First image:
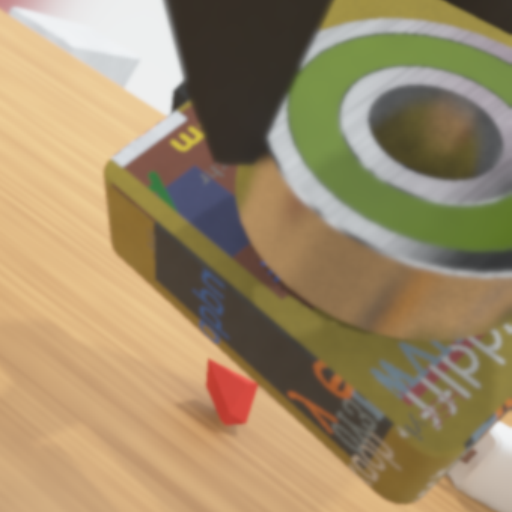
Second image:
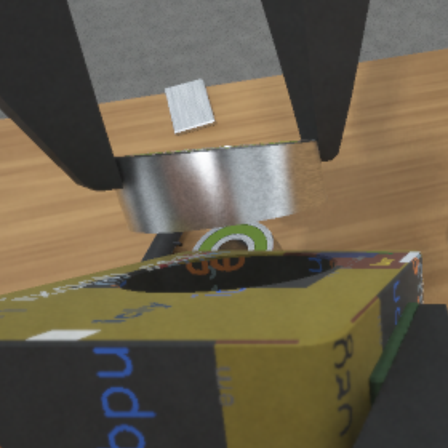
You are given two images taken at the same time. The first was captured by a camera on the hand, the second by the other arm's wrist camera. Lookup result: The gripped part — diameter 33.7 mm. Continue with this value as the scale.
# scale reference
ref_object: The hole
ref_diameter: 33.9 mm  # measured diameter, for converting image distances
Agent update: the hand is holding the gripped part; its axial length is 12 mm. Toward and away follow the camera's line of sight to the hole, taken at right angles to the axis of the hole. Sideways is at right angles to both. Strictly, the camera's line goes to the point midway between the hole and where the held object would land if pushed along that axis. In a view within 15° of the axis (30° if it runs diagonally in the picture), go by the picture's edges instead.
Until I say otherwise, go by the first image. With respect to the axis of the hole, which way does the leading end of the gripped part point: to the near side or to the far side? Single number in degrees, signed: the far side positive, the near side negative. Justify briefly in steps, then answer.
If it were straight, the gripped part would be seen about 38° from end-on
It's seen about 43° from end-on
Its back end leans 43 - 38 = 5° to the far side, so its leading end points to the near side
Final answer: -5
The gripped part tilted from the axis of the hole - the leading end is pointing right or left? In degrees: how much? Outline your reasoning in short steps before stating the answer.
Leading end at (389, 204)
10 mm back along its center line: (426, 144)
If it were straight, that would be at (411, 146)
The difference has a component of 12.9 px right
At about 10.88 px/mm, that's 12.9 / 10.88 = 1.2 mm
Its back end leans asin(1.2 / 10) = 7° that way, so its leading end points left
Final answer: 7 deg left
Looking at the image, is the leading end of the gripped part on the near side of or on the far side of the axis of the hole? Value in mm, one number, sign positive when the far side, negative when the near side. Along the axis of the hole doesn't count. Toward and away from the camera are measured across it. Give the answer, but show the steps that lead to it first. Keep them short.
The first image: leading end at (389, 204), hole at (386, 213)
The second image: leading end at (237, 210), hole at (238, 268)
Let g be the gap along the axis, d the offset away from the first image's camera, and s the offset to the right in the first image
s ≈ 0.0 mm
In the first image it looks 1.0 mm out along the axis: 0.61 g + 0.79 d = 1.0
In the second image it looks 11.2 mm out along the axis: 0.98 g - 0.17 d + 0.03 s = 11.2
Solving: g = 10.3 mm, d = -6.7 mm
Final answer: -6.7
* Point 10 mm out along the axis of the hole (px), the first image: (405, 162)
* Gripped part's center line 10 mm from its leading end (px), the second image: (223, 158)
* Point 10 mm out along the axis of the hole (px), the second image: (232, 214)
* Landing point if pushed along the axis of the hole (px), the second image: (243, 262)
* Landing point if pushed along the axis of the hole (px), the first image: (370, 254)
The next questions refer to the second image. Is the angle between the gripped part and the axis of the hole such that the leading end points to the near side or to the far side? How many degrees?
4 deg to the far side
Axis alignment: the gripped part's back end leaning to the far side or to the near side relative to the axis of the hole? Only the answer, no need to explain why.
Near side
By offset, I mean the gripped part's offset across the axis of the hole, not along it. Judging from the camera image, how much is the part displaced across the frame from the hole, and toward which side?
0.9 mm toward the right
